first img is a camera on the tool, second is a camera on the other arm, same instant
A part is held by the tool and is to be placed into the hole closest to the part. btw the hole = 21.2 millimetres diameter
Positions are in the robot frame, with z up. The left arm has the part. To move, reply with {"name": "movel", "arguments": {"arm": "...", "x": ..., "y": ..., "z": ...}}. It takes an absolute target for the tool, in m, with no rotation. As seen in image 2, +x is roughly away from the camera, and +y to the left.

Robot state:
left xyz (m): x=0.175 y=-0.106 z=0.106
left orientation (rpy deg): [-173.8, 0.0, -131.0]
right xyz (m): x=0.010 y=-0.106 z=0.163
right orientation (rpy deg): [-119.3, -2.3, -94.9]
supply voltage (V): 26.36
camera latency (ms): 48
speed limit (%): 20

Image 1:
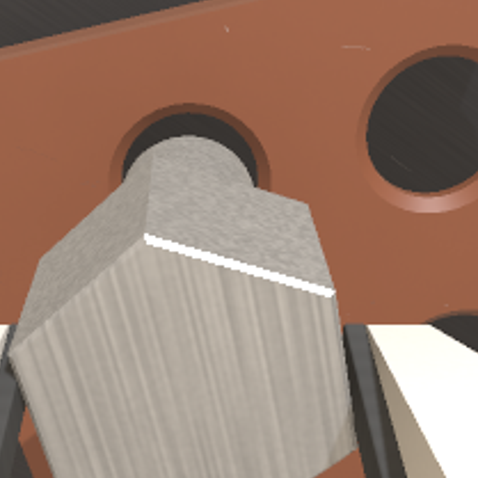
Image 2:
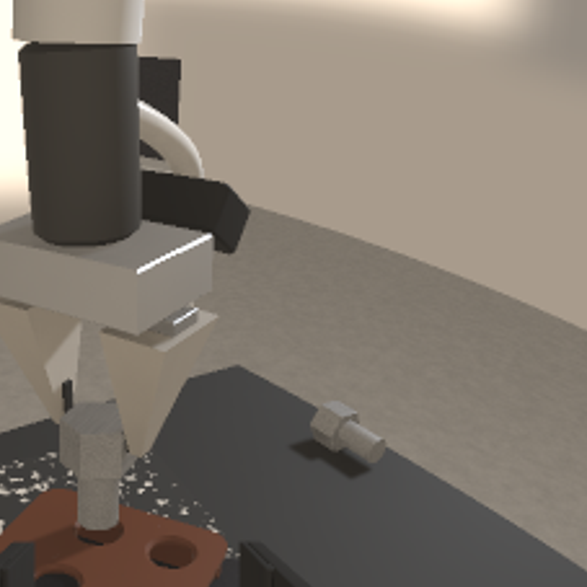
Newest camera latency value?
48 ms
